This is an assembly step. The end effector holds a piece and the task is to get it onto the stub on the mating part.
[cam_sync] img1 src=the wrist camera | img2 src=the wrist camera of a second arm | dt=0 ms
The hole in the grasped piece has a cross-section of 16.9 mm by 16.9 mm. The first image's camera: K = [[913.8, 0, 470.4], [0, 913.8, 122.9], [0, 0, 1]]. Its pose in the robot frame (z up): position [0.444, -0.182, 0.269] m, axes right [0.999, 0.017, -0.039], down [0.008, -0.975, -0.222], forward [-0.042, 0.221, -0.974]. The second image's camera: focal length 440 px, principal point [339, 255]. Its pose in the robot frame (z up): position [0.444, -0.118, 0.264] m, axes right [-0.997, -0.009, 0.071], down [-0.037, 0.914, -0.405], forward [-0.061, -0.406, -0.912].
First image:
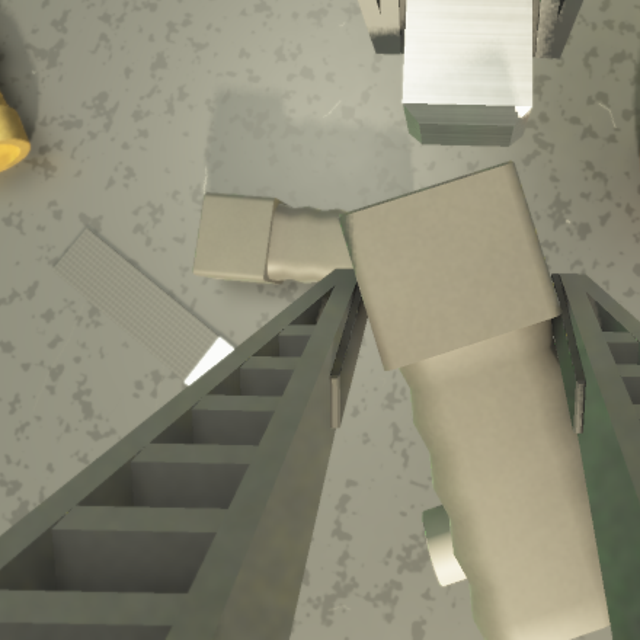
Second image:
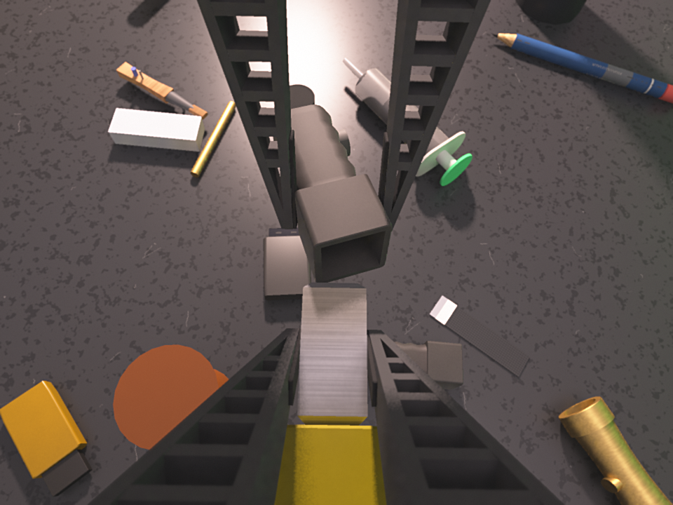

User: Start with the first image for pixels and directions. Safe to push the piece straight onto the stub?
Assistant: No. Tilt the piece's tail end 19 degrees left and 9 degrees toward the camera, pivoting on its leading end. Shift the piece 5 mm right and 4 mm away from the camera. Then guide it straight on.
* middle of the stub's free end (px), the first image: [466, 135]
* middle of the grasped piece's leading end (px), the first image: [427, 188]
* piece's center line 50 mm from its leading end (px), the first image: [554, 594]
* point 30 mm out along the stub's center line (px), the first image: [460, 377]
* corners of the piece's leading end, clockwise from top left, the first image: [335, 215], [514, 159], [504, 166], [355, 213]
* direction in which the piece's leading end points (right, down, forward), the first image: [-0.30, -0.95, 0.07]
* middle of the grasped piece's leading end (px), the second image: [352, 257]
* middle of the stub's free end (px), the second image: [334, 290]
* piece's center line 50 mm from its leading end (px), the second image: [301, 130]
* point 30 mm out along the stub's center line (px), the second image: [336, 191]
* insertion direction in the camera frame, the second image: [-0.01, 0.92, -0.38]
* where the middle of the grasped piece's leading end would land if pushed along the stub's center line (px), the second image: [352, 285]
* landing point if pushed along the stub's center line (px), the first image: [429, 126]
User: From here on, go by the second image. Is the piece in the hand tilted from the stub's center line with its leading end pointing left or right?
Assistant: right
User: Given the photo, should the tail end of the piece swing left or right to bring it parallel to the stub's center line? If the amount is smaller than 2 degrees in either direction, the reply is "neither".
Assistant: right
